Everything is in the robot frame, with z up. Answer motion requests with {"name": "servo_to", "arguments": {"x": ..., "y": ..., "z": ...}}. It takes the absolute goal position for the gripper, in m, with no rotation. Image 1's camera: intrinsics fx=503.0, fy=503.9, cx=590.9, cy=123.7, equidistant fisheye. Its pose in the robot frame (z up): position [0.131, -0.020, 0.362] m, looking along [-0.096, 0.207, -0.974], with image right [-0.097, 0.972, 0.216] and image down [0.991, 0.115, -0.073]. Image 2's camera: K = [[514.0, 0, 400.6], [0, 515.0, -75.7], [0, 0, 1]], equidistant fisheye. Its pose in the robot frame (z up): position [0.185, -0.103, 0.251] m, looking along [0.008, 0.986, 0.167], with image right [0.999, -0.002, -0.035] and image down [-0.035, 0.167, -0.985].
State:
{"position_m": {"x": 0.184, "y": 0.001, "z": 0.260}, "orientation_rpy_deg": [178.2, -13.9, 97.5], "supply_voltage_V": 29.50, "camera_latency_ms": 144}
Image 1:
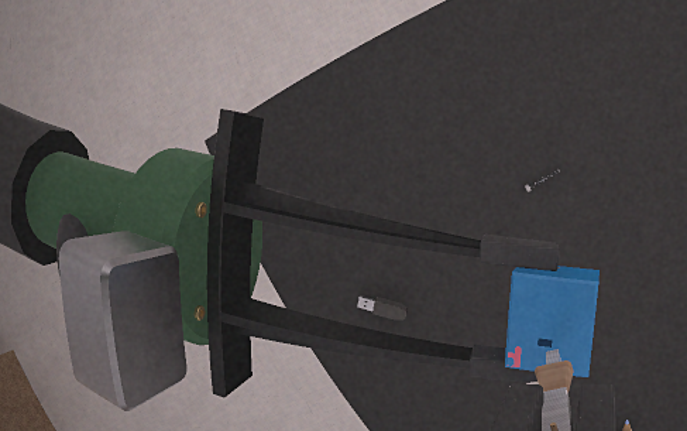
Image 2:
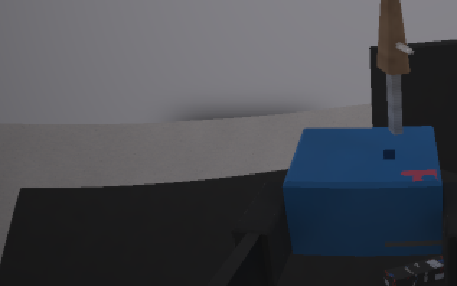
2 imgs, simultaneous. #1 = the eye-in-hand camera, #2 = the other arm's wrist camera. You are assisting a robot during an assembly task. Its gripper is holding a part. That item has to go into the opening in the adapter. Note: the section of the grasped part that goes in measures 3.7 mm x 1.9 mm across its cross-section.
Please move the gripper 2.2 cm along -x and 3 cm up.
{"name": "servo_to", "arguments": {"x": 0.162, "y": 0.001, "z": 0.290}}
